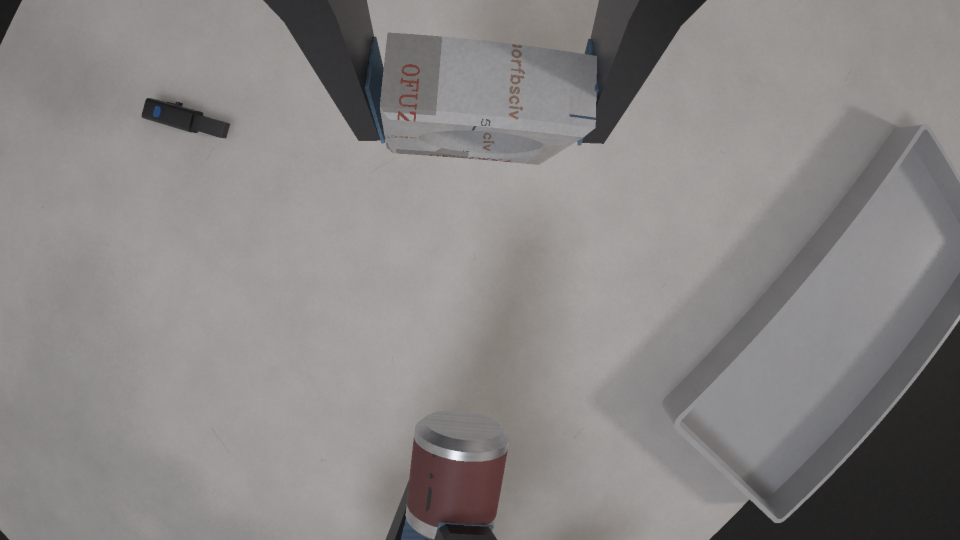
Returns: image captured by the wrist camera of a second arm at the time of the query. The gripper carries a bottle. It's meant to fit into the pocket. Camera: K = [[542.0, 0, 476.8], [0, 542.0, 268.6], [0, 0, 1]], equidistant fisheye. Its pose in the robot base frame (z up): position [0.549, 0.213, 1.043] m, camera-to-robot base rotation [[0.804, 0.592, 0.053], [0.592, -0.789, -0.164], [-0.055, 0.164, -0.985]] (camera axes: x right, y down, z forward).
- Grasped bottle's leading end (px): [463, 424]
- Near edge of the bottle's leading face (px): [462, 439]
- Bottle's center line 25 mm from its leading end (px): [450, 515]
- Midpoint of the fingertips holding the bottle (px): [453, 499]
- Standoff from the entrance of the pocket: 62.1 mm
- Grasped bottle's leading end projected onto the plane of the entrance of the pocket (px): [479, 152]
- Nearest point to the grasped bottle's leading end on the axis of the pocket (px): [463, 435]
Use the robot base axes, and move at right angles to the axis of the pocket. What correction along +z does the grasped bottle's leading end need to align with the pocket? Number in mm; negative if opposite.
7.5
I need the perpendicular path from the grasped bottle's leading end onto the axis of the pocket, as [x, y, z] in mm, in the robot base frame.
[-0.2, 1.2, 7.5]
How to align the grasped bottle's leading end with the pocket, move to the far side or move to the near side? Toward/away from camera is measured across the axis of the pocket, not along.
Near side
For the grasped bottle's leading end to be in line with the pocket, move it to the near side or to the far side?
Near side
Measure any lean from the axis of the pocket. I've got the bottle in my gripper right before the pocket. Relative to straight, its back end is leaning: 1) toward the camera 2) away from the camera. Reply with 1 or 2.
2
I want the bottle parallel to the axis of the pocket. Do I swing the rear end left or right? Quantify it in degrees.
Right, 4 degrees
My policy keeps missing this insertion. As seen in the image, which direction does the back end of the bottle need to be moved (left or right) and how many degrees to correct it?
Right, 4 degrees
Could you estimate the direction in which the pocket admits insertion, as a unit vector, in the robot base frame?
[-0.54, 0.83, -0.14]
